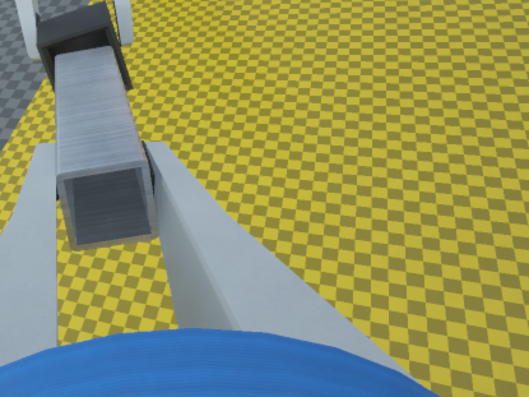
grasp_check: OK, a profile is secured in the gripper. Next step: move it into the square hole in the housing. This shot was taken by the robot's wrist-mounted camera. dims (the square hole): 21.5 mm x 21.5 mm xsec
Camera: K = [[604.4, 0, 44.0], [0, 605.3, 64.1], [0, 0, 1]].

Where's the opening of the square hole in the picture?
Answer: [85, 67]

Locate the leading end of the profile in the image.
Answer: [87, 77]

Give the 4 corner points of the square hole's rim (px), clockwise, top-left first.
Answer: [47, 50], [105, 31], [122, 84], [66, 101]

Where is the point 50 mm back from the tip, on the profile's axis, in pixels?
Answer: [98, 143]

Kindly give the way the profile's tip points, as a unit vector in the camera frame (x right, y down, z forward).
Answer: [0.01, -0.33, 0.95]

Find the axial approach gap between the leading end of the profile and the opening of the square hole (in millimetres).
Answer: 9.2 mm

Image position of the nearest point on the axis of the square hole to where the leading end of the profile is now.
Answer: [87, 78]

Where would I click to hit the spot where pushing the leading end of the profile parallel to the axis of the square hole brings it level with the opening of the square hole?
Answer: [86, 66]

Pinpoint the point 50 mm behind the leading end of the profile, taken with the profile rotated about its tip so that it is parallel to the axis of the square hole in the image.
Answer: [100, 156]

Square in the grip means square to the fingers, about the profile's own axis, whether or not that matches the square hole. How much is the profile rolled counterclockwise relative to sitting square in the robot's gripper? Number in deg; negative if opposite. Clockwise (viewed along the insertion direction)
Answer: 10

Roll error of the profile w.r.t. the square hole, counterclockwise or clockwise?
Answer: Clockwise

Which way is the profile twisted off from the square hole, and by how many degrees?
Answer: Clockwise, 8°

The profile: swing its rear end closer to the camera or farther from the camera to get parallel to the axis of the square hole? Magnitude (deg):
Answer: Farther, 5°

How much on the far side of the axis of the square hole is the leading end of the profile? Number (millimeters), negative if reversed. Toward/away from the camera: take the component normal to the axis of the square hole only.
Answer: -0.2
